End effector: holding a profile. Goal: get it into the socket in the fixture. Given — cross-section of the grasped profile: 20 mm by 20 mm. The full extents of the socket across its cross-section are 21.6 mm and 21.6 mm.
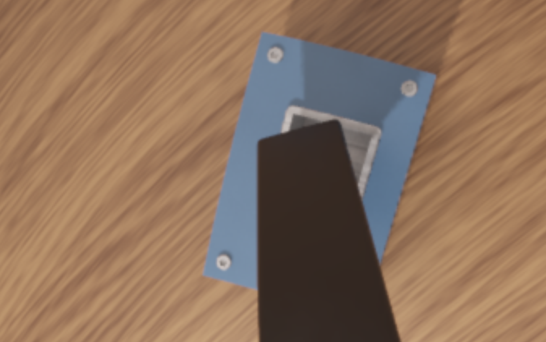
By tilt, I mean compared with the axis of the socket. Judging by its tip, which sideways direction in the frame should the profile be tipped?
Right

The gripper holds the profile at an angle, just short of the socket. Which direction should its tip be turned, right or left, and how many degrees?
Right, 12 degrees

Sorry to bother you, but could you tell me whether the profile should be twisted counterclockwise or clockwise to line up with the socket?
Clockwise

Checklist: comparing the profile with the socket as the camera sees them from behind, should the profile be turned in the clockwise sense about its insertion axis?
Yes

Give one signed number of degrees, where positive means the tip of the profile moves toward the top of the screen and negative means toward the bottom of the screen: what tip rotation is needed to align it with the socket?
-22

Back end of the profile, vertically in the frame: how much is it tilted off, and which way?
22°, down

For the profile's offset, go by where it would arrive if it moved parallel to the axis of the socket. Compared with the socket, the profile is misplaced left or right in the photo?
Left
